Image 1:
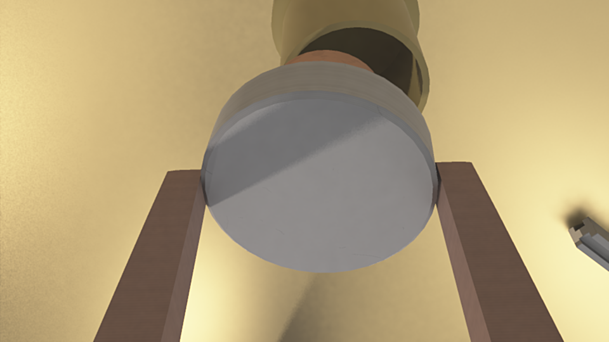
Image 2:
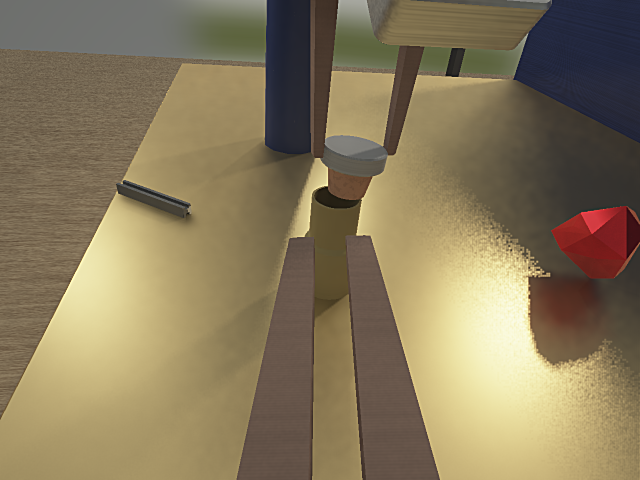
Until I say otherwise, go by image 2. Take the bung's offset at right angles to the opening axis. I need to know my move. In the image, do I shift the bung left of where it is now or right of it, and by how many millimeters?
Left of it, 6 mm

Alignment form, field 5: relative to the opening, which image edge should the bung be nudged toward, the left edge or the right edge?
Left edge

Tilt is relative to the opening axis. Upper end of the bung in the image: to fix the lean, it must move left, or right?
left

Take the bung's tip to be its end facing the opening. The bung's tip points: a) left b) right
a

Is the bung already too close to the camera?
No

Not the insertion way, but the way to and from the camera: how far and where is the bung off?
2 mm too far from the camera

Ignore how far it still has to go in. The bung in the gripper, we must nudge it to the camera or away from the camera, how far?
To the camera, 2 mm.

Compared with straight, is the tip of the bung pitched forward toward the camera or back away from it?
The tip is pitched forward toward the camera.
